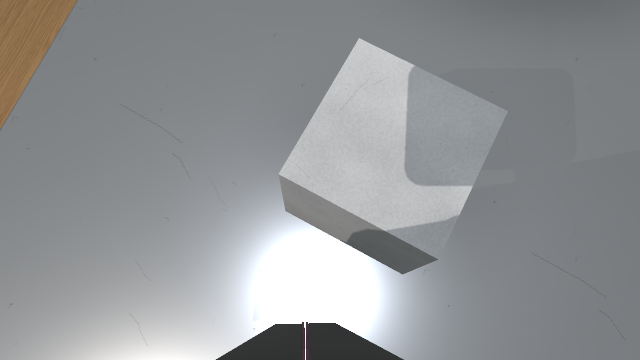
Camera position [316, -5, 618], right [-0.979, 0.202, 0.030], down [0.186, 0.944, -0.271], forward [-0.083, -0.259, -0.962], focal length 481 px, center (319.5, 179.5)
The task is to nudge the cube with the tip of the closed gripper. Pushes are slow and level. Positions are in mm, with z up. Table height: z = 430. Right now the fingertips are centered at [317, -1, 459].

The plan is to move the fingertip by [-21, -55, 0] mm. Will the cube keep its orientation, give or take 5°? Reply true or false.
false
